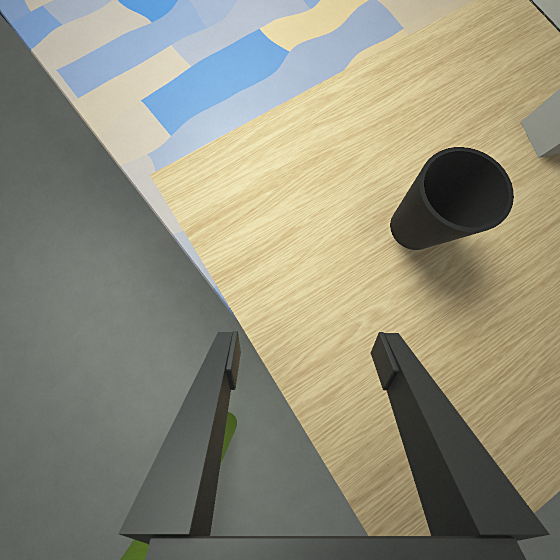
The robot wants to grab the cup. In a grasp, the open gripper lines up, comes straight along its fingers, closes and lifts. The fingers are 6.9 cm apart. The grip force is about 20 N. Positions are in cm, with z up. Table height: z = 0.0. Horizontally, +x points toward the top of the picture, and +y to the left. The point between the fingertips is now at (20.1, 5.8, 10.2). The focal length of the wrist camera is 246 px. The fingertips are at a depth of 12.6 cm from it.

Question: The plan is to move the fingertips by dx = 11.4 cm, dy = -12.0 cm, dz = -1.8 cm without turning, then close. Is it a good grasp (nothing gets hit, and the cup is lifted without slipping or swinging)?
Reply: No
